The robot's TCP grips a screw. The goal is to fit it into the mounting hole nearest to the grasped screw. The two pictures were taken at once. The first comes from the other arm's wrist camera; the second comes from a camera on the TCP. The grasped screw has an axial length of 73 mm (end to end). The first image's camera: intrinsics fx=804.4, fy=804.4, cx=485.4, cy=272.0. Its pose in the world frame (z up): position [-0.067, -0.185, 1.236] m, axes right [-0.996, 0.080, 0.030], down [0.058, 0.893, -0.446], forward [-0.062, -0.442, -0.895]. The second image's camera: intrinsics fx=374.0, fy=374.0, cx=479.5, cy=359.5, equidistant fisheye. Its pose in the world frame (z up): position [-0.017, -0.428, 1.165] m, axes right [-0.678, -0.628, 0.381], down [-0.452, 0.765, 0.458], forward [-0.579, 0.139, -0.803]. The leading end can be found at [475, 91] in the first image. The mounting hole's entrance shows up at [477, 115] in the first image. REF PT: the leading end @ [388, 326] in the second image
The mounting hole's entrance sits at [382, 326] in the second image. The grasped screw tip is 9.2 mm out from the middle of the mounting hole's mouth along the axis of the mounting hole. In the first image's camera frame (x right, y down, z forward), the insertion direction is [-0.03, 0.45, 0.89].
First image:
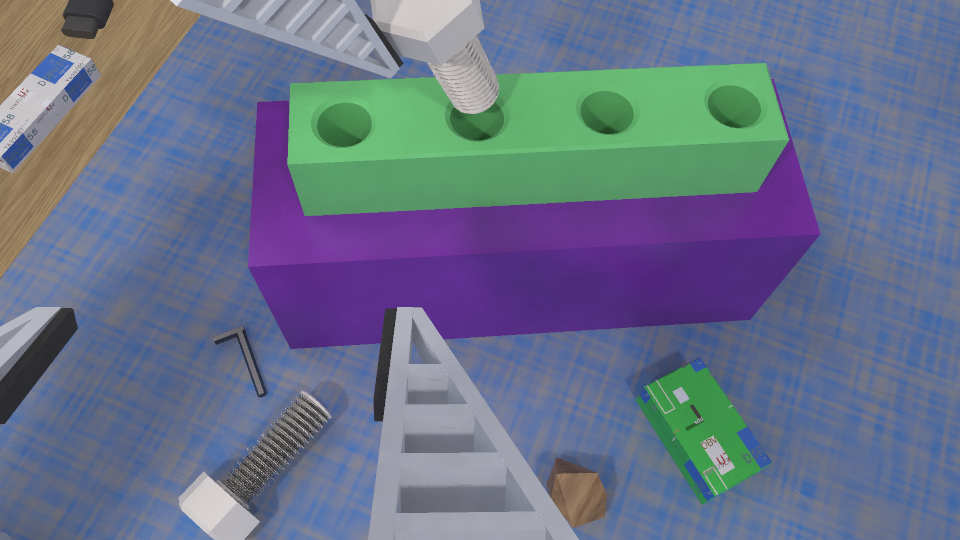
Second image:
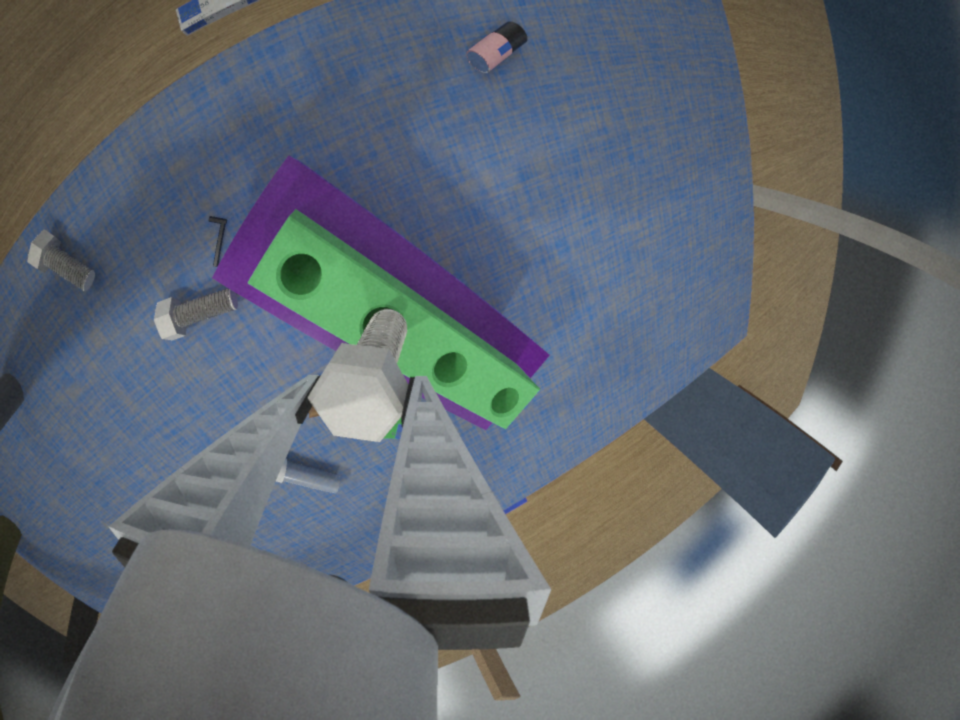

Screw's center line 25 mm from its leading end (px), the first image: [458, 61]
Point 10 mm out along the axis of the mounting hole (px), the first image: [477, 98]
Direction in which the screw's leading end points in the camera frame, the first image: [0.23, 0.22, 0.95]
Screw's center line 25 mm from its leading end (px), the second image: [379, 347]
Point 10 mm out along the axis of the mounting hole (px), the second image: [385, 334]
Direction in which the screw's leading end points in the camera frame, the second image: [-0.04, -0.46, 0.88]
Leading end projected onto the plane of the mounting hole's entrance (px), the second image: [386, 319]
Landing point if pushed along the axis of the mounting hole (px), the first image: [474, 106]
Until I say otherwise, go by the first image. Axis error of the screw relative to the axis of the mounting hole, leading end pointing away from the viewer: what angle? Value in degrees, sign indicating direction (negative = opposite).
14
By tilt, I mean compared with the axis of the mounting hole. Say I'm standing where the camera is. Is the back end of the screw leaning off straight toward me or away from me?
Toward
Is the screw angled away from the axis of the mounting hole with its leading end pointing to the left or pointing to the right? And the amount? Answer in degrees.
Right, 15°
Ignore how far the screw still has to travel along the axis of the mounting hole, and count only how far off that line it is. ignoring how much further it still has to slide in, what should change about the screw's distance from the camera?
make it closer
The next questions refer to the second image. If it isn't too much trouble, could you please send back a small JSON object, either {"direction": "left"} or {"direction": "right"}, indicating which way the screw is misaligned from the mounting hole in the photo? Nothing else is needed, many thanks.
{"direction": "right"}
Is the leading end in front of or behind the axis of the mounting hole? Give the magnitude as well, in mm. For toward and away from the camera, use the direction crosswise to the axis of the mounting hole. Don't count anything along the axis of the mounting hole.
In front, 2.9 mm
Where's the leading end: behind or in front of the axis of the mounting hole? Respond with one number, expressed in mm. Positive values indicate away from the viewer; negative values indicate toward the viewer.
-2.9
